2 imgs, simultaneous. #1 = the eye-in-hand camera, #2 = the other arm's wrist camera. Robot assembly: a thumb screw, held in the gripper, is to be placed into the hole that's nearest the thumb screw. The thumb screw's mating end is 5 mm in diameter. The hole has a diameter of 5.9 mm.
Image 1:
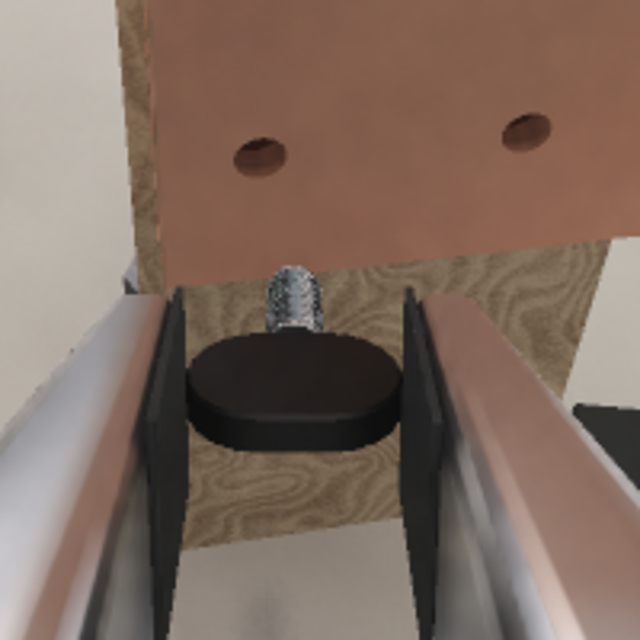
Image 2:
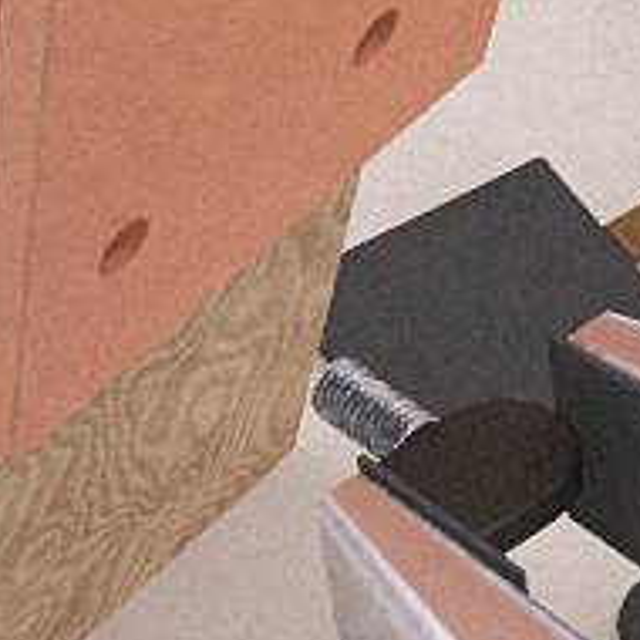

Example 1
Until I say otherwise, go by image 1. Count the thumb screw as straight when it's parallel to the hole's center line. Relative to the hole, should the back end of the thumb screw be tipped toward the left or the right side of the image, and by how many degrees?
Toward the right side, 6 degrees
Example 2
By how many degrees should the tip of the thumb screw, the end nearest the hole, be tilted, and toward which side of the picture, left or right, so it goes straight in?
6° to the left
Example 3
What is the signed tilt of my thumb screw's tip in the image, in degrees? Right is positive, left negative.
6°
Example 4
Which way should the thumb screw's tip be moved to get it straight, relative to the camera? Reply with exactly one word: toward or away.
toward
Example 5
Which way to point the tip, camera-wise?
Toward the camera.
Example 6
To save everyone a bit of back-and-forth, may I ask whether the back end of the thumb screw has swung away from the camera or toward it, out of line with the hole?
Toward
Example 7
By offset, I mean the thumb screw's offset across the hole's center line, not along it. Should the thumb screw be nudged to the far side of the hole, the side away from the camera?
Yes
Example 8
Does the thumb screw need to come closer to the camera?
No.
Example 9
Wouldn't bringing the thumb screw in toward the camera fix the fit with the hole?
No
